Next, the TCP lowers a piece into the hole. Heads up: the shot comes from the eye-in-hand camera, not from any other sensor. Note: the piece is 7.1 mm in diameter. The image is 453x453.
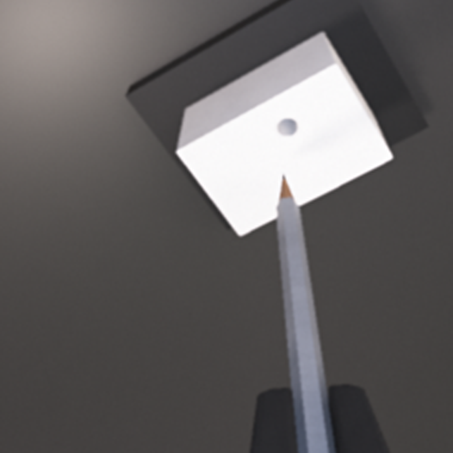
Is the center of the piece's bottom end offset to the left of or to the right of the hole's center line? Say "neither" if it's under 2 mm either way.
Left
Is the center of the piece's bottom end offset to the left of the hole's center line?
Yes
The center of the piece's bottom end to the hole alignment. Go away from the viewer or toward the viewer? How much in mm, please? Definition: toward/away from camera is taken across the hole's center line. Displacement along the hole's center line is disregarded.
12.3 mm toward
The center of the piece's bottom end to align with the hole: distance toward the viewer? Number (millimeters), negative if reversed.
12.3
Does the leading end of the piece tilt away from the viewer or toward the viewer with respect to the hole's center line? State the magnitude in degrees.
0°
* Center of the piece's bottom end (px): (283, 174)
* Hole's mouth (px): (287, 128)
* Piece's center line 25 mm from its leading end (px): (289, 224)
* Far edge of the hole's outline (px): (289, 138)
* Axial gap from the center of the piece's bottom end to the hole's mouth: 7.8 mm
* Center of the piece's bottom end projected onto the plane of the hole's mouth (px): (281, 161)
